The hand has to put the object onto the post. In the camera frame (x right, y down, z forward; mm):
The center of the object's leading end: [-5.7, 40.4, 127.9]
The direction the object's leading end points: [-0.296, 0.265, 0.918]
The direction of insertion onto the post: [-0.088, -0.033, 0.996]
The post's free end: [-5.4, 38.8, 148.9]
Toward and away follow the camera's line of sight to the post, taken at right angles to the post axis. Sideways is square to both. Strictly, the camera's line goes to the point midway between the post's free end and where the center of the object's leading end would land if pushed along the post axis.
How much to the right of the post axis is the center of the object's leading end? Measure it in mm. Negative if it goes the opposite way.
-2.2
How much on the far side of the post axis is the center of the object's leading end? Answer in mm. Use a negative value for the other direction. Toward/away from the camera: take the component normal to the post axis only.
+0.6
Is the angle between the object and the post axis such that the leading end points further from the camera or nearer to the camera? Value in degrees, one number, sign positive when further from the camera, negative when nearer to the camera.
+15.7
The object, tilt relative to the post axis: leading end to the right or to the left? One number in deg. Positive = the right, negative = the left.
-14.8
